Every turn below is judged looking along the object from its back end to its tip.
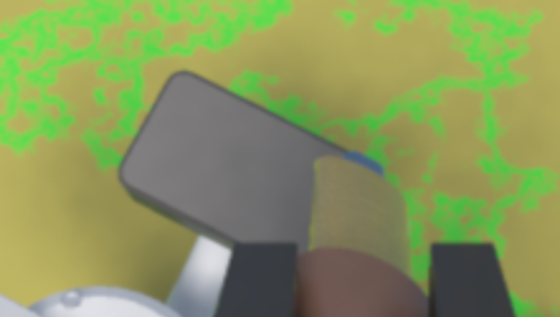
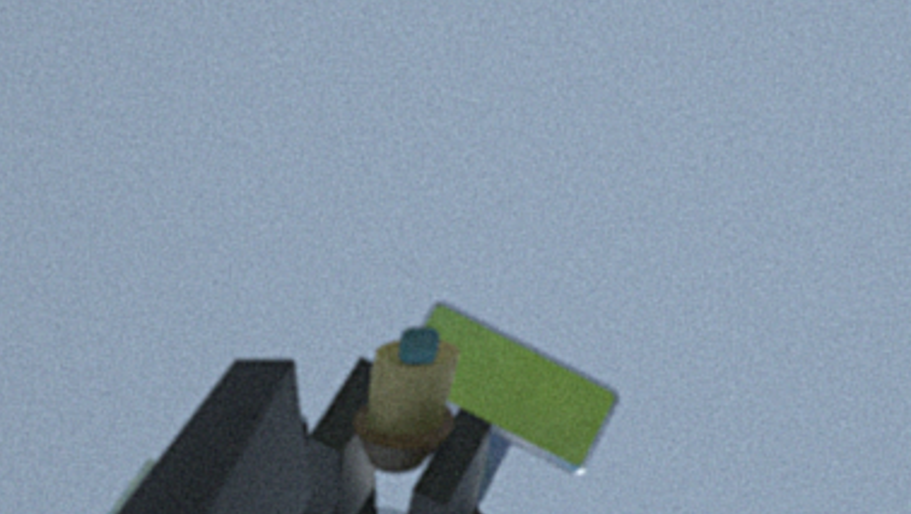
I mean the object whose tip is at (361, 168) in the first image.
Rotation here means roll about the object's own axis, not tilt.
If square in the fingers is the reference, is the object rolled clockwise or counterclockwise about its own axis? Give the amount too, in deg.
Clockwise, 30.8°
